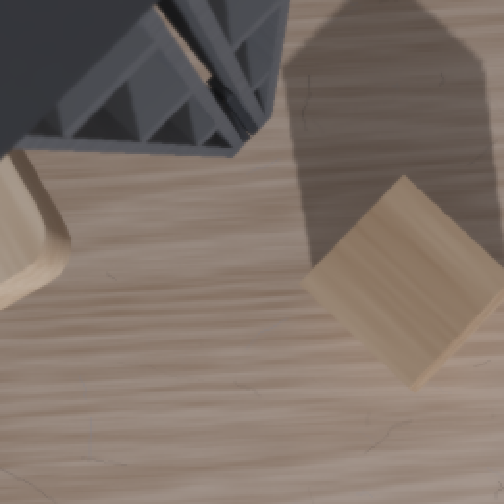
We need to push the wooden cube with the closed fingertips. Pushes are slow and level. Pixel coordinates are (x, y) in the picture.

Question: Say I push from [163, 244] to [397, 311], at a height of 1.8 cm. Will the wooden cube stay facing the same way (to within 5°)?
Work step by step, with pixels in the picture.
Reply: In the picture, it goes mostly right.
The center of mass is at [409, 289]. Projected to the push's height, it's at [408, 285].
The push's line passes below the center of mass.
Pushing right, below the center of mass, turns it counterclockwise.
Answer: No.
